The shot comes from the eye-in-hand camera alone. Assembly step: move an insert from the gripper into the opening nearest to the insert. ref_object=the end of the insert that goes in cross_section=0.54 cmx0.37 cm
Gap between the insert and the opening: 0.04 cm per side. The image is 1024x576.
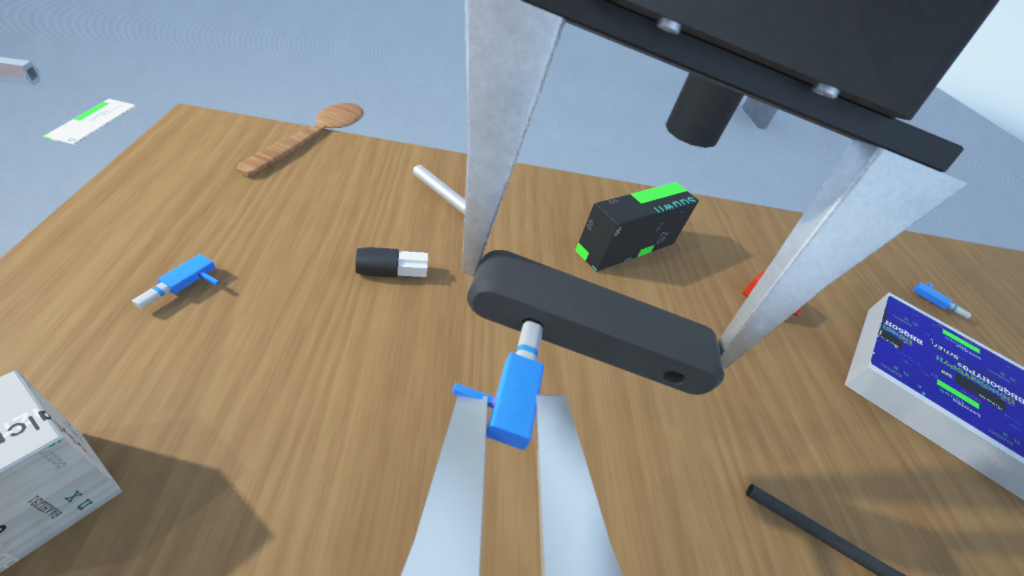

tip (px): [533, 327]
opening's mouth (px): [532, 325]
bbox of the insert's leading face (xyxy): [523, 321, 542, 333]
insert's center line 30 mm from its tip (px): [511, 422]
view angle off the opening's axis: 45 degrees
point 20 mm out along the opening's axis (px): [519, 384]
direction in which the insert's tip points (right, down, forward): [0.19, -0.62, 0.76]
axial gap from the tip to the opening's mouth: 0.9 mm
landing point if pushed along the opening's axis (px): [533, 325]
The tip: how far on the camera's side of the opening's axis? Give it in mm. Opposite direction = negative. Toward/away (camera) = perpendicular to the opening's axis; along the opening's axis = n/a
0.3
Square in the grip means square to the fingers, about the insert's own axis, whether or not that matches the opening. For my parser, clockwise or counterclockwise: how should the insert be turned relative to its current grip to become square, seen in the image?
counterclockwise
